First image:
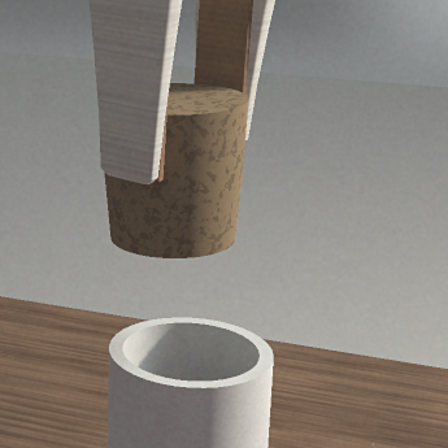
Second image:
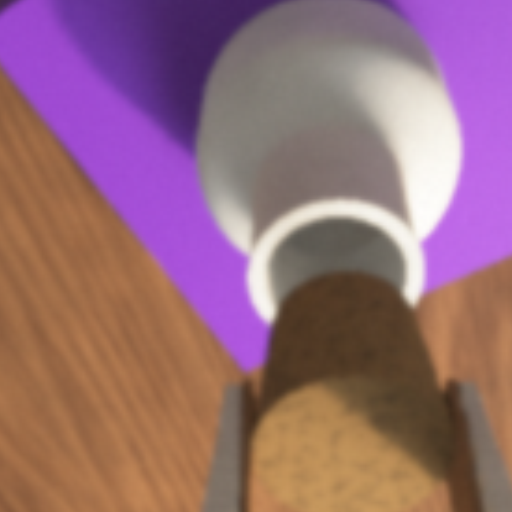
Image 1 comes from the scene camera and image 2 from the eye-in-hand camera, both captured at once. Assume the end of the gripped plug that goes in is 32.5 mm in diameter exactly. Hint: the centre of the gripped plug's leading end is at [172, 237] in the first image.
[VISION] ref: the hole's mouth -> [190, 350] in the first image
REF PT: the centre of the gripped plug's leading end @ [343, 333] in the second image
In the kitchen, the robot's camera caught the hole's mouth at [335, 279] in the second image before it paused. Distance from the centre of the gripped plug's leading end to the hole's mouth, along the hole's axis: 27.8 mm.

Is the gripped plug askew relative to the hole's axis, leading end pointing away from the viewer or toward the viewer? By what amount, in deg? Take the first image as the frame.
1° toward
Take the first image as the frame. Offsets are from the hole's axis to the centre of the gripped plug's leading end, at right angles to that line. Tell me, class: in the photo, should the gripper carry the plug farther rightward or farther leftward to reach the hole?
It should carry it farther rightward.
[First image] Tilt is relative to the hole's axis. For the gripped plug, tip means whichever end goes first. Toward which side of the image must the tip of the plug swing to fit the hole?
Left
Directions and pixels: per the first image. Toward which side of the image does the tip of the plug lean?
Right
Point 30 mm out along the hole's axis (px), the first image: [195, 234]
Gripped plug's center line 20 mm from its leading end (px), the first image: [173, 157]
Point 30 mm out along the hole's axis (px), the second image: [342, 365]
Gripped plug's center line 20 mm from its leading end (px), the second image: [348, 400]
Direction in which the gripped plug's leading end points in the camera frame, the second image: [0.01, -0.68, 0.73]
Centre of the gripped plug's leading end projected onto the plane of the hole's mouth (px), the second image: [337, 255]
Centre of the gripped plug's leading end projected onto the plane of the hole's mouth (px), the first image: [168, 343]
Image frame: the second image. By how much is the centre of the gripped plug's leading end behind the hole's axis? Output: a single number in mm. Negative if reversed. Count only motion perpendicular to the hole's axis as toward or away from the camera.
-6
